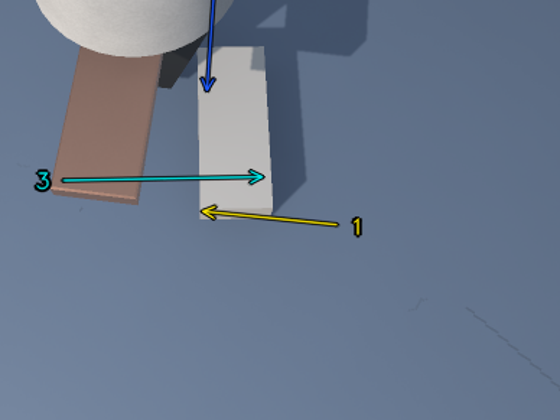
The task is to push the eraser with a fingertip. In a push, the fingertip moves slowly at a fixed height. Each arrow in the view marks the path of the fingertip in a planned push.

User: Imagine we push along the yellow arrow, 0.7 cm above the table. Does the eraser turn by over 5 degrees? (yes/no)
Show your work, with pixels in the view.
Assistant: The push goes from [336, 224] to [203, 211].
In the view, it goes mostly left.
The center of mass is at [232, 131].
The push's line passes below the center of mass.
Pushing left, below the center of mass, turns it clockwise.
Answer: yes
